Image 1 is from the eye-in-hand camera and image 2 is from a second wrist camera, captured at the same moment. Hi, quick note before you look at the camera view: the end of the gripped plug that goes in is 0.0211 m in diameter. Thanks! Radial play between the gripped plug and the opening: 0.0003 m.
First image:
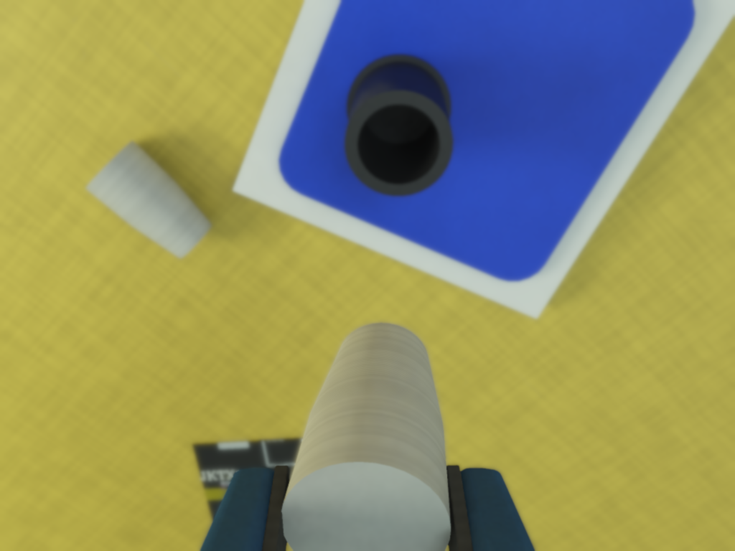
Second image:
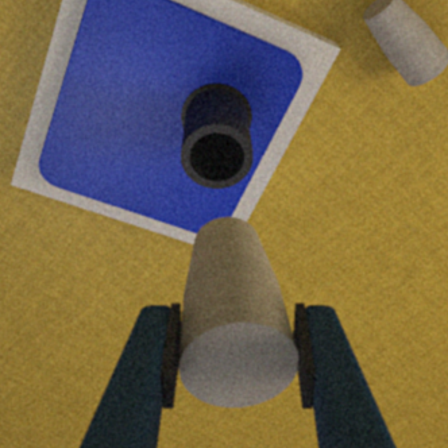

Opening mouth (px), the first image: (398, 145)
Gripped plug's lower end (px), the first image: (383, 361)
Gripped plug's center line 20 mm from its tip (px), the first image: (375, 435)
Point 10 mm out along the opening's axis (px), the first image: (398, 157)
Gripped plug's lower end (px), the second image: (226, 244)
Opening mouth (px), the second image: (217, 157)
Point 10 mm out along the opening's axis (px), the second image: (217, 170)
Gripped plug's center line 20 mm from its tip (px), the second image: (232, 299)
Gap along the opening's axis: 77 mm
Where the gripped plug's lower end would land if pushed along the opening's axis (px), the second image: (222, 119)
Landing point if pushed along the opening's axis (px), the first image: (388, 203)
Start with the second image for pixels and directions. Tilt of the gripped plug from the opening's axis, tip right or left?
Left
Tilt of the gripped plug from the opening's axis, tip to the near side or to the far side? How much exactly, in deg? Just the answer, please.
1° to the far side
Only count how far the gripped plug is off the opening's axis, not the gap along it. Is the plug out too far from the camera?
No
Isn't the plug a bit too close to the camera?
Yes
